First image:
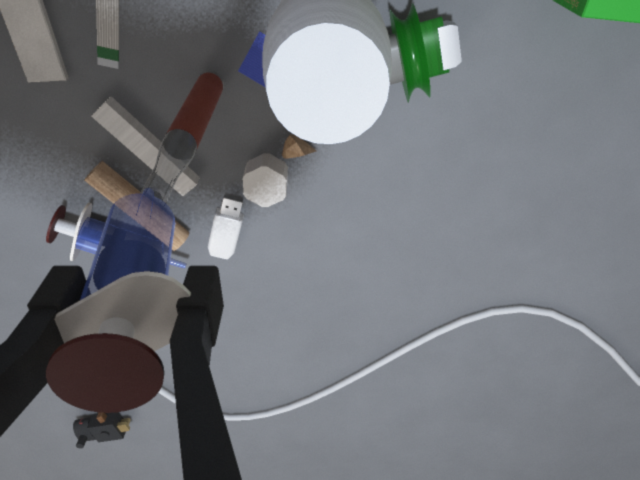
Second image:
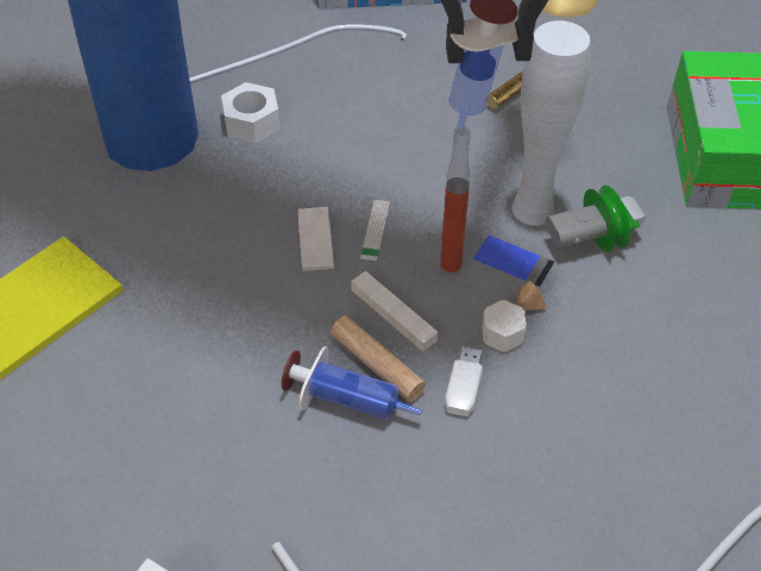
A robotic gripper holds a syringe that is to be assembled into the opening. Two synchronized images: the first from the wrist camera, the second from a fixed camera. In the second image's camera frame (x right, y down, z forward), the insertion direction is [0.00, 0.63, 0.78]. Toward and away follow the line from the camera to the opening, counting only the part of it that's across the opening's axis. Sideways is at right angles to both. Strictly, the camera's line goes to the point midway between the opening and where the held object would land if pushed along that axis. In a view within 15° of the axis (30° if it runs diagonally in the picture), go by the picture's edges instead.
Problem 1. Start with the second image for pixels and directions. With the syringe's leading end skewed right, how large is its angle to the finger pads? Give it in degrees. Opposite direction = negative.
-8.6
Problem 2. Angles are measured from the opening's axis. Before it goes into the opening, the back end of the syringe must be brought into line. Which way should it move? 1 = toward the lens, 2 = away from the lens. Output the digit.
1
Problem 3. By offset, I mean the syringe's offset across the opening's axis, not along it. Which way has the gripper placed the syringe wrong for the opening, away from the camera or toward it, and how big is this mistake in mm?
Away from the camera, 2.4 mm.
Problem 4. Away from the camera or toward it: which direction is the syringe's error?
Away from the camera.
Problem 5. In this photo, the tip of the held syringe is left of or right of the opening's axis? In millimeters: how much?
Left, 1.3 mm
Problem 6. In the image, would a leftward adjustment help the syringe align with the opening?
No
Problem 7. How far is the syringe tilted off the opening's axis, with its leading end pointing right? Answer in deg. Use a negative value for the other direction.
-8.5
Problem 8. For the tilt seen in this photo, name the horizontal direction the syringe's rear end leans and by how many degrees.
Right, 8.5°
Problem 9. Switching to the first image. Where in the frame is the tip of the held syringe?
(148, 192)
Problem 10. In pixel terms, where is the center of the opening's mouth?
(153, 198)
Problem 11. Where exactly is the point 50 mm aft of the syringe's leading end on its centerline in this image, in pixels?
(127, 284)
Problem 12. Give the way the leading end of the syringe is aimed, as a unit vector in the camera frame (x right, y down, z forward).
[-0.15, -0.57, 0.81]
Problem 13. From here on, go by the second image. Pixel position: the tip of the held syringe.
(460, 127)
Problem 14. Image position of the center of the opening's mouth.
(462, 131)
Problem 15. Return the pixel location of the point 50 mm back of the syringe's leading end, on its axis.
(479, 57)
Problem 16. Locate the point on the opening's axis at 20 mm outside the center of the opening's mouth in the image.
(464, 104)
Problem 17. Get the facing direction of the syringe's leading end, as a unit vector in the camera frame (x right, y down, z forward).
[-0.15, 0.63, 0.76]
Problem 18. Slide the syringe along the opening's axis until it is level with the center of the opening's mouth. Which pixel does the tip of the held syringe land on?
(460, 128)
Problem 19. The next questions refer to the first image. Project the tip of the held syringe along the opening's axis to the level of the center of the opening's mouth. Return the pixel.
(149, 191)
